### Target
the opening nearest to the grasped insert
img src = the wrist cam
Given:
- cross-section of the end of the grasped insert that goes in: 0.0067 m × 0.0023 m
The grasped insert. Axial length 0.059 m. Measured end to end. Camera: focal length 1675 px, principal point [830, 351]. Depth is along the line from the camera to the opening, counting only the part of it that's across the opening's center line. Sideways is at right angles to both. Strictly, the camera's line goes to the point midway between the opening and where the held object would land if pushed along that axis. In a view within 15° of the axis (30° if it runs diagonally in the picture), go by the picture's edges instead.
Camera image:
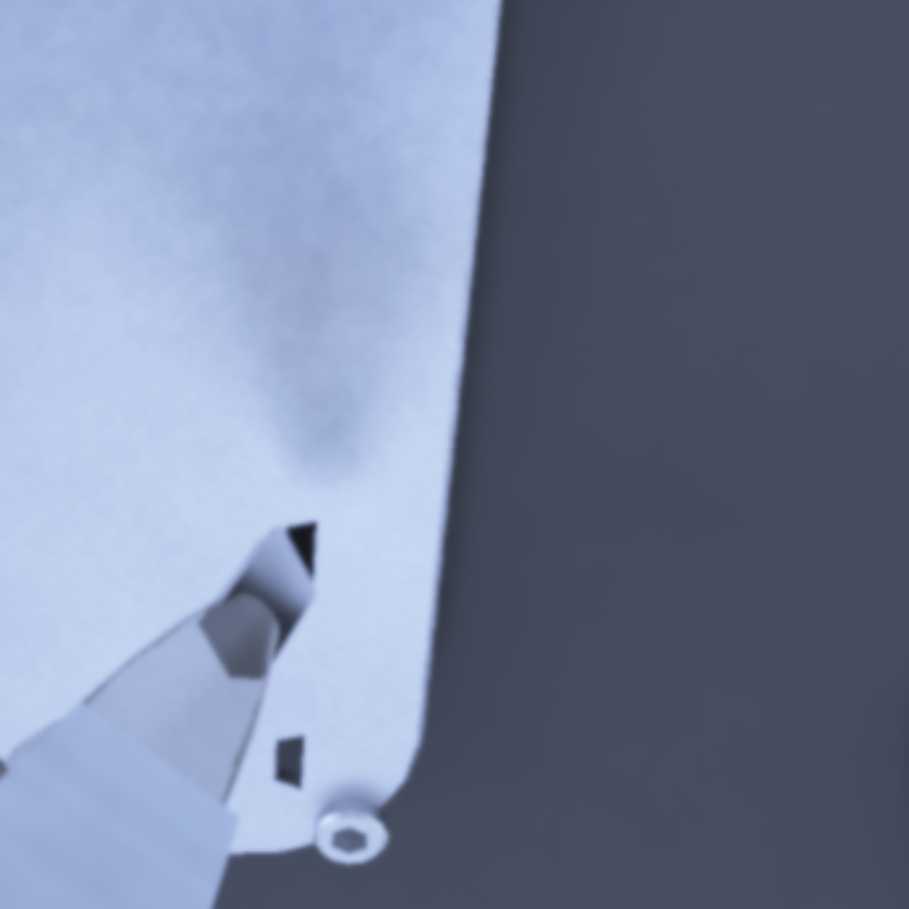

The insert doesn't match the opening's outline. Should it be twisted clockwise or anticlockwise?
clockwise

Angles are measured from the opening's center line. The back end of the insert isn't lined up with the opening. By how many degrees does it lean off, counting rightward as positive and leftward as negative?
-10°

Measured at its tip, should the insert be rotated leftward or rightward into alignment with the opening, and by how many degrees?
Leftward, 10°

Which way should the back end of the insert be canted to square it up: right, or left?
It should be canted right.

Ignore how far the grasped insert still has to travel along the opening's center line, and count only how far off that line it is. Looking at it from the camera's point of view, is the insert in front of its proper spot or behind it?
front

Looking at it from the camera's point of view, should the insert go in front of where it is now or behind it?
behind

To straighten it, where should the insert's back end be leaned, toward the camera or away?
It should be leaned away from the camera.

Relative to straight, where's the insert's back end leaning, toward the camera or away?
It's leaning toward the camera.
